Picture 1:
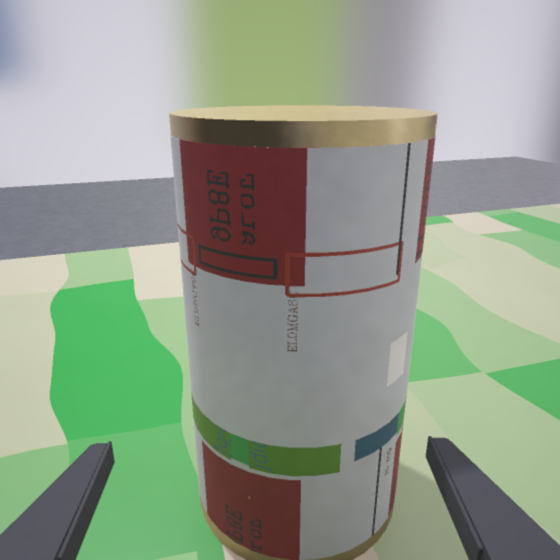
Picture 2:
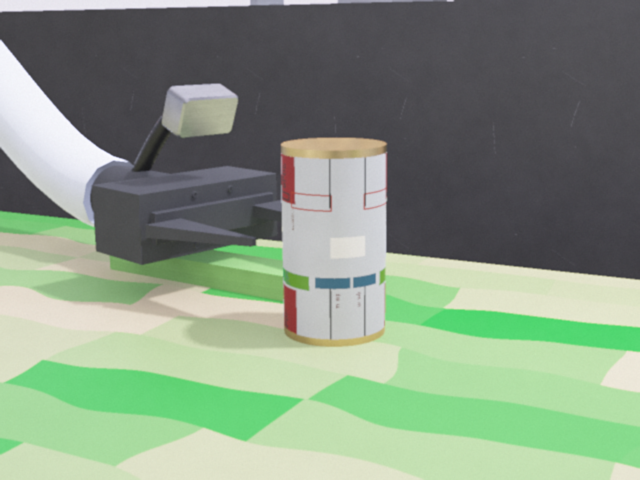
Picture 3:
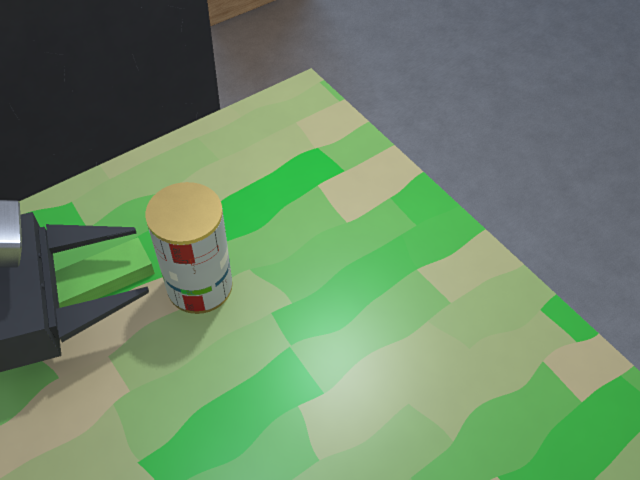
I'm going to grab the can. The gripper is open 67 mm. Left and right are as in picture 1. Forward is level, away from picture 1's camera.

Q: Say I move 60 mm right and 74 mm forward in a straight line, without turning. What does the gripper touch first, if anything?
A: The can
